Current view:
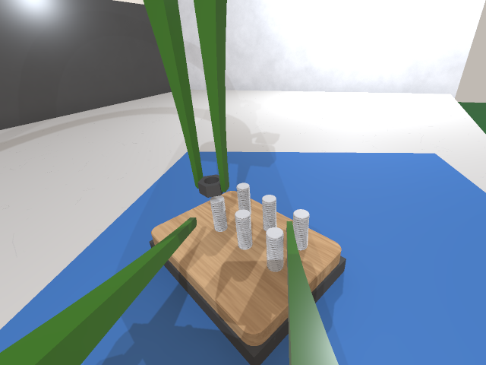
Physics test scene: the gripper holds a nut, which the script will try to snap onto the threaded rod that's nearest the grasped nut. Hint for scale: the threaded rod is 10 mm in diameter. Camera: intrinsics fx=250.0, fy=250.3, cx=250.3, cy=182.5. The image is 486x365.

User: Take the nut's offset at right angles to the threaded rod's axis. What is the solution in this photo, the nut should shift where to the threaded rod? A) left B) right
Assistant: B
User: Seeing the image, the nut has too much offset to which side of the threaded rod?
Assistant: The left
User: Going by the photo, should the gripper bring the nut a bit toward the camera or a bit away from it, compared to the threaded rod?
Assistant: A bit toward the camera, 3 mm.
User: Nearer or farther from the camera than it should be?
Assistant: farther
